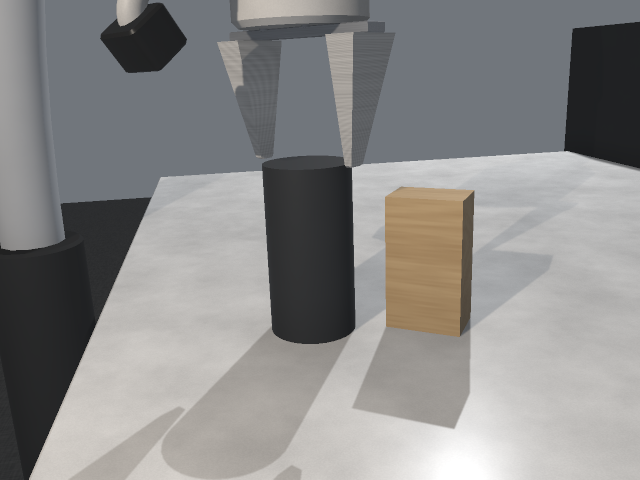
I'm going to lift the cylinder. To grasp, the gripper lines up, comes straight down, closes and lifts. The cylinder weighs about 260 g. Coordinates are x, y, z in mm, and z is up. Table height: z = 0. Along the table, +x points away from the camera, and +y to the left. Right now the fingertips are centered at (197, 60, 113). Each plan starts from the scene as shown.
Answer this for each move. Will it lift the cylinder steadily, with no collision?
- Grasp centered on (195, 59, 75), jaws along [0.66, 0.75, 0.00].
Yes.
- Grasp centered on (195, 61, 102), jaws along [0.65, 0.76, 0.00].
Yes.
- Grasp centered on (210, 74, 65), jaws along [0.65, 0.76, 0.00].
No.
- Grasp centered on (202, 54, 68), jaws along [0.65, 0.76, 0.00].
Yes.
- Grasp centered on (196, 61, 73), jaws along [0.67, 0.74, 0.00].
Yes.
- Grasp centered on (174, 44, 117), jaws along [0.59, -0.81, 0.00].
No.
